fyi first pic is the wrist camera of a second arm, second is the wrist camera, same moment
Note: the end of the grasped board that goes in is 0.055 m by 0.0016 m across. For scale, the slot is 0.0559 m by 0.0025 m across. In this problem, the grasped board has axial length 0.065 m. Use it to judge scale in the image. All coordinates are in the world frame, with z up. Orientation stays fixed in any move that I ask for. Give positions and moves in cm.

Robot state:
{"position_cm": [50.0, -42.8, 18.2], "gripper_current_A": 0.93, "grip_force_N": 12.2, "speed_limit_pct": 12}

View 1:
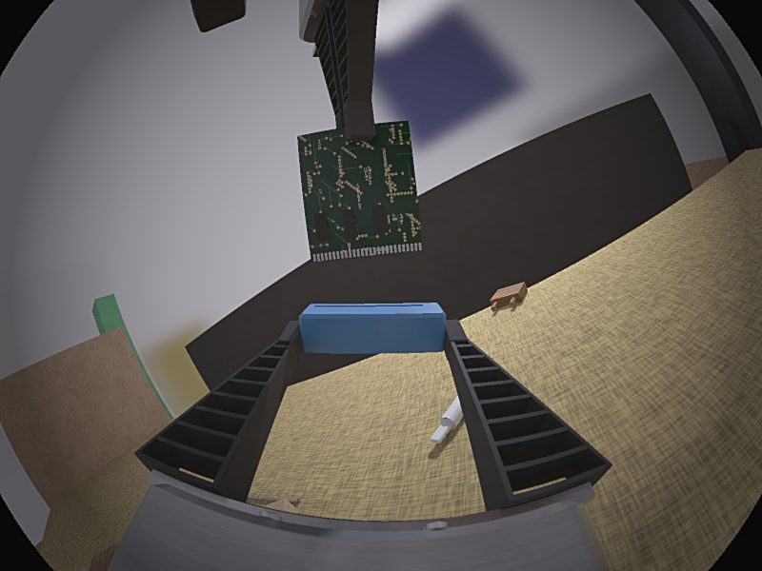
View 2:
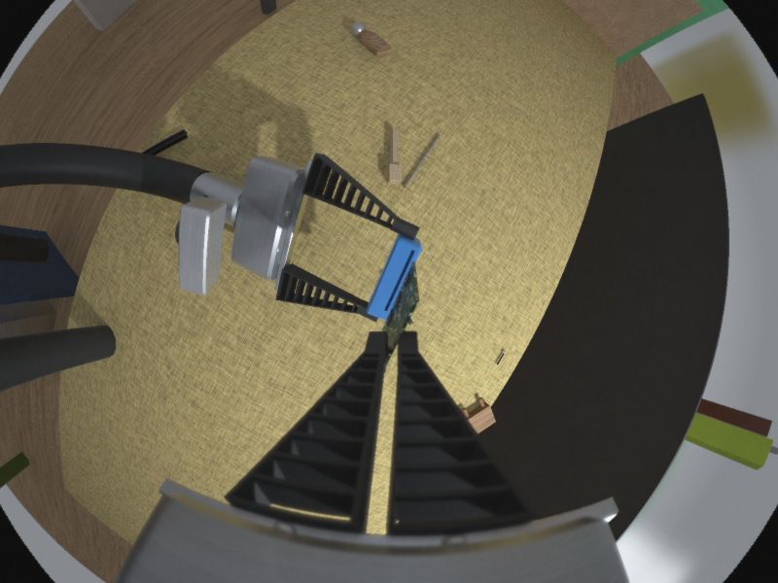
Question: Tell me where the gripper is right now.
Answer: [50.0, -42.8, 18.2]
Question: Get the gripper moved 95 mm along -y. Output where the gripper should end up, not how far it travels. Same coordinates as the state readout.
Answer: [50.0, -52.3, 18.2]
